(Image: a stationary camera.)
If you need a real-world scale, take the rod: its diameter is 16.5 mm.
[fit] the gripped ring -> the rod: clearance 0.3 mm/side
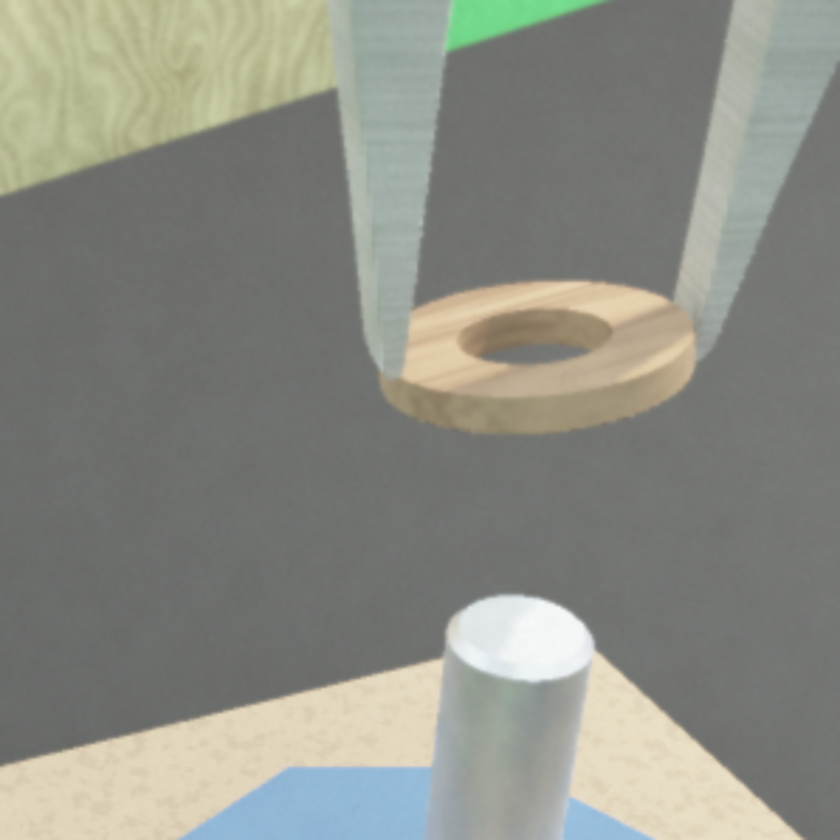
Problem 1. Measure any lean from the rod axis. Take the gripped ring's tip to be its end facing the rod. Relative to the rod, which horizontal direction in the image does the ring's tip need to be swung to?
Left
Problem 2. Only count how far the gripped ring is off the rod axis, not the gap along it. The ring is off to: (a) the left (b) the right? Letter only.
a
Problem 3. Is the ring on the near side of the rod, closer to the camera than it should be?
No
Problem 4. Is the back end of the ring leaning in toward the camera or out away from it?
away
